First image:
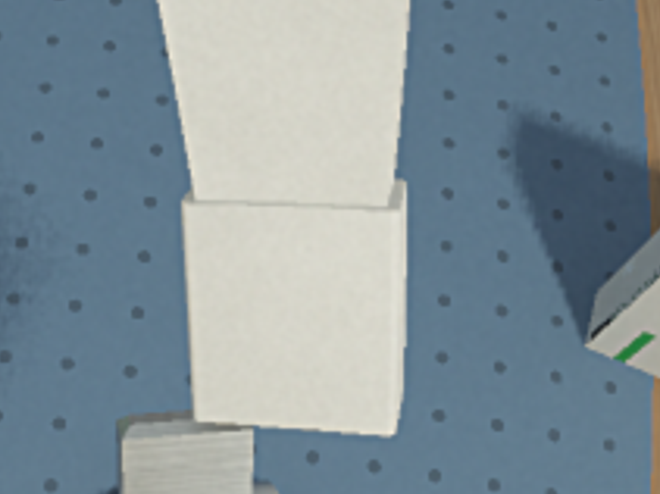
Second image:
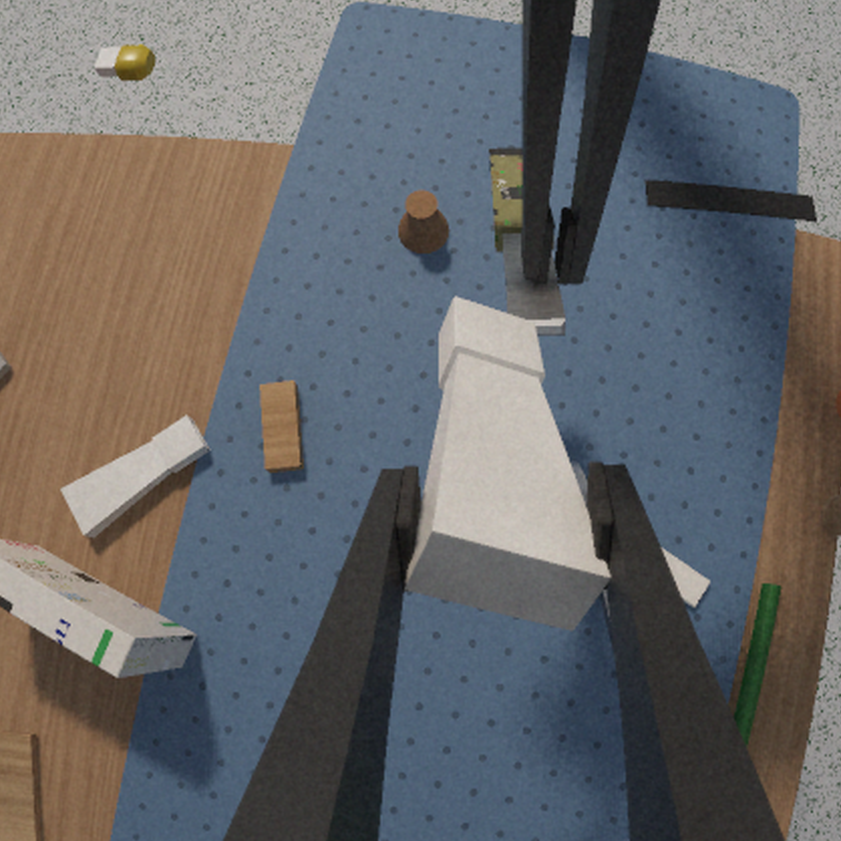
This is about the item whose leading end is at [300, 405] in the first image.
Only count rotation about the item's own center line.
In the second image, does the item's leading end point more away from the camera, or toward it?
Away

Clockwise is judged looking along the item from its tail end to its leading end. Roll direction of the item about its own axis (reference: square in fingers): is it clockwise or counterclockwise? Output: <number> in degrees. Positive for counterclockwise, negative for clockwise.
-23

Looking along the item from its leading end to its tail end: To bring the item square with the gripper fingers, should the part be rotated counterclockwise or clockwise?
Clockwise

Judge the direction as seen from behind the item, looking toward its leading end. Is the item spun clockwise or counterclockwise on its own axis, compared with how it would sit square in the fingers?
Clockwise

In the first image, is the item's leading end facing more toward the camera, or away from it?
Away

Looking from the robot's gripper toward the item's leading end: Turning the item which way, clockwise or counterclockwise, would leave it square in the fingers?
Counterclockwise
